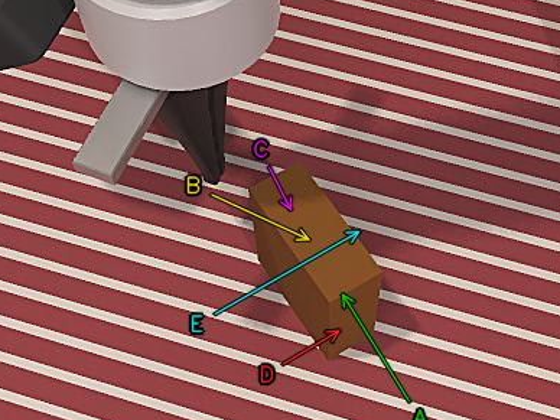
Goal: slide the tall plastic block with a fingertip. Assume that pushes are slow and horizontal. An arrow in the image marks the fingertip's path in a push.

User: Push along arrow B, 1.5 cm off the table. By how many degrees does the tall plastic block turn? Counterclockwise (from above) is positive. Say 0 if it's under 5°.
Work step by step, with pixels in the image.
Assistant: The push goes from (211, 194) to (308, 239).
In the image, it goes mostly right.
The center of mass is at (314, 265). Projected to the push's height, it's at (314, 281).
The push's line passes above the center of mass.
Pushing right, above the center of mass, turns it clockwise.
Answer: -6
